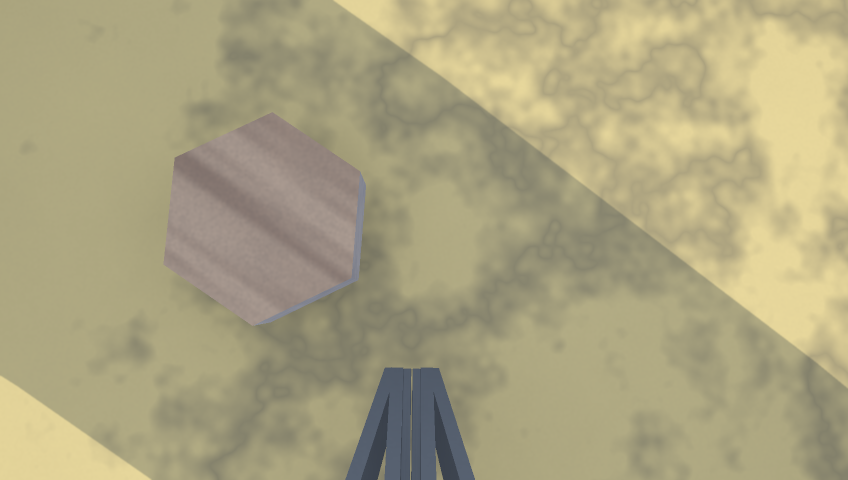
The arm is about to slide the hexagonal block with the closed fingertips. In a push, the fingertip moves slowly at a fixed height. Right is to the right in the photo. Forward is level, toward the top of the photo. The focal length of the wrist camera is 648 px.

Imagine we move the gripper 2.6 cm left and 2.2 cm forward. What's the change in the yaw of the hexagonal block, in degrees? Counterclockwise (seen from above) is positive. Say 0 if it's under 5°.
-28

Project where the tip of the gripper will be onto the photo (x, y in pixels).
[258, 259]

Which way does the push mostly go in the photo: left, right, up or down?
left

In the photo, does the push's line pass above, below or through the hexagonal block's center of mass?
Below it
